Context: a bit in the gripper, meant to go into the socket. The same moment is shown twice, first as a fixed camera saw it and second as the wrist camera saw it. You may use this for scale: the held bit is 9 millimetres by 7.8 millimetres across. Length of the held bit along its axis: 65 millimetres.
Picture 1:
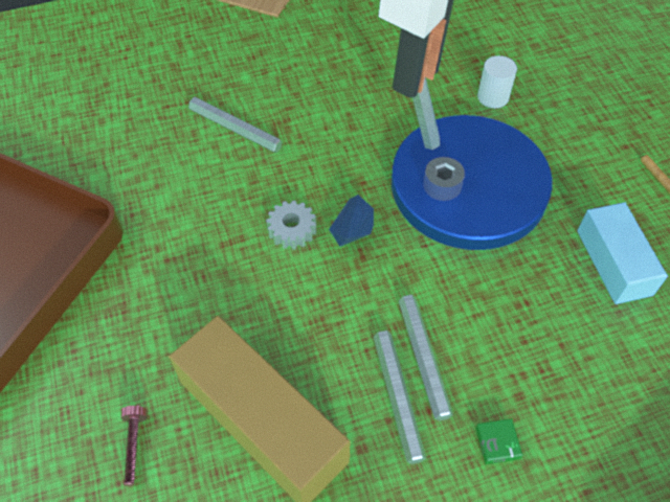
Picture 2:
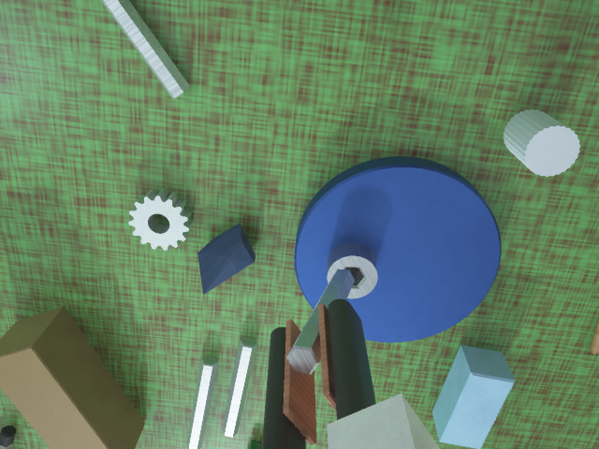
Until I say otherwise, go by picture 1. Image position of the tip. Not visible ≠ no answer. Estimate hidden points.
(432, 144)
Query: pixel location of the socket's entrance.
(445, 172)
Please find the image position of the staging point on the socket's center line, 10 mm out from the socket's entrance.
(447, 160)
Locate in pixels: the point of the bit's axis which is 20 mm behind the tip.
(425, 116)
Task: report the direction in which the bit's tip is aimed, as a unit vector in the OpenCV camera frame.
[0.27, 0.61, 0.75]
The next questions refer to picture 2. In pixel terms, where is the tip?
(343, 278)
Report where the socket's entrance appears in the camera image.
(352, 277)
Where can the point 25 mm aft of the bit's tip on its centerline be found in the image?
(331, 303)
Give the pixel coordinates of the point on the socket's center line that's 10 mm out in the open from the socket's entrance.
(353, 291)
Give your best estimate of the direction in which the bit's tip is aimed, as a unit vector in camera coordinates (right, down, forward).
[0.25, -0.23, 0.94]
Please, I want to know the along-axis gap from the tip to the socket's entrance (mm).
15.4
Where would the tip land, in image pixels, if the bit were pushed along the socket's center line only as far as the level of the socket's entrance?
(342, 258)
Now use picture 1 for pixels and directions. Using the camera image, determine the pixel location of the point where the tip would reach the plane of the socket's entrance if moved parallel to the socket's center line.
(429, 163)
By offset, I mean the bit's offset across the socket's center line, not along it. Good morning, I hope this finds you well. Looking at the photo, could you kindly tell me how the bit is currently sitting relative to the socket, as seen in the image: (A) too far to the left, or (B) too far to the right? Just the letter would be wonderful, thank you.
A
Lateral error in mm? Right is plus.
-9.1 mm
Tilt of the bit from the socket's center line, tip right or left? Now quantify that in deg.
17° right
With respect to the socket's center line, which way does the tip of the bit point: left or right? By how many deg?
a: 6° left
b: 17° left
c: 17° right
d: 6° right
c
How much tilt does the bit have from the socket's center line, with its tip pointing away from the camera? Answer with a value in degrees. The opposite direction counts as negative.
-3
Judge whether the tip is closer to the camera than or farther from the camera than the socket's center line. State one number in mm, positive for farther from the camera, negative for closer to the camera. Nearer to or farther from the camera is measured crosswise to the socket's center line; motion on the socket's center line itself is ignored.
4.6
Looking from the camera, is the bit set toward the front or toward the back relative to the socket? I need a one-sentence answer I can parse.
It is set toward the back.
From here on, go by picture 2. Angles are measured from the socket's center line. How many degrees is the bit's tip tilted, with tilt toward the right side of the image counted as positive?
10°
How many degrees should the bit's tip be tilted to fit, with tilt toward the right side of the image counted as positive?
-10°
